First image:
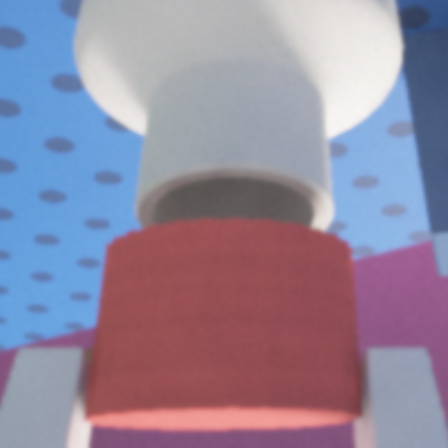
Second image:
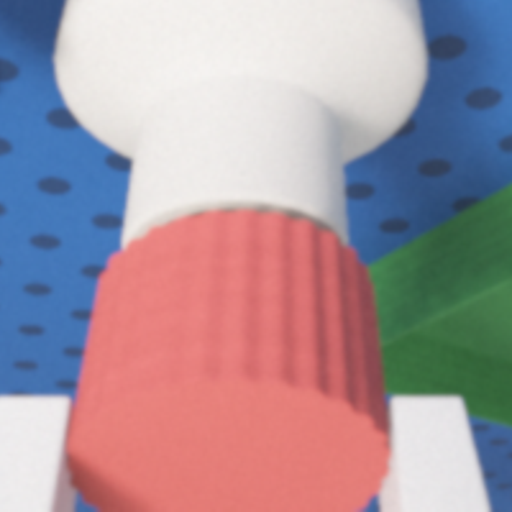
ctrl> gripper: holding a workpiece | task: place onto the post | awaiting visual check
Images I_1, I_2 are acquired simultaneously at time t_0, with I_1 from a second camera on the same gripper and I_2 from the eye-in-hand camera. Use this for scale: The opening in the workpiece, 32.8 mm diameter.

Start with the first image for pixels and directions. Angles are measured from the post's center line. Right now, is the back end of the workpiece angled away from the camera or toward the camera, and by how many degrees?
Away from the camera, 10 degrees
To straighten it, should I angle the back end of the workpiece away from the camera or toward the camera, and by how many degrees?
Toward the camera, 10 degrees
